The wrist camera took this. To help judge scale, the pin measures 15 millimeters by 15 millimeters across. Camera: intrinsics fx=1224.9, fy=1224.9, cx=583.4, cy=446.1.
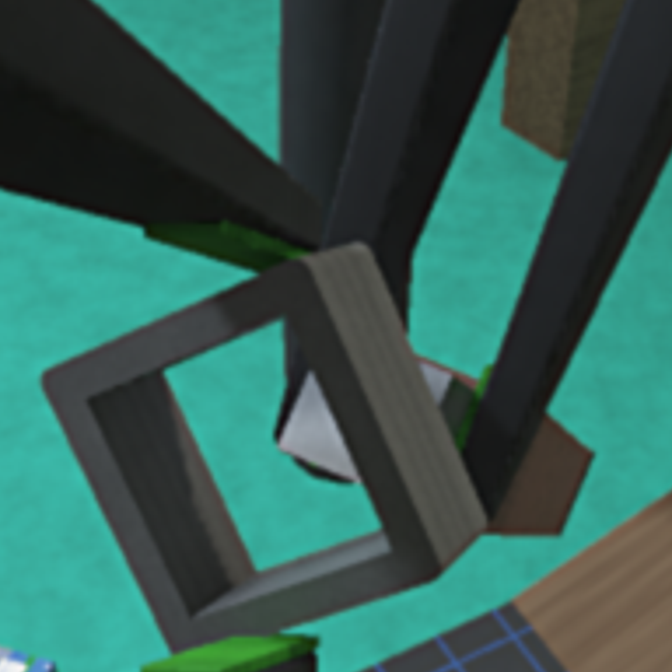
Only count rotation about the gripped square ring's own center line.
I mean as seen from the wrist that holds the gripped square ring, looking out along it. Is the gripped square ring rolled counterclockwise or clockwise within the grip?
counterclockwise
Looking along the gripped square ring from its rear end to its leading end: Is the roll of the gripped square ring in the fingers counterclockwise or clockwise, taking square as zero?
counterclockwise
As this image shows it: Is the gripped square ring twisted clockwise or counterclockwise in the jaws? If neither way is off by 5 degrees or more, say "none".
counterclockwise
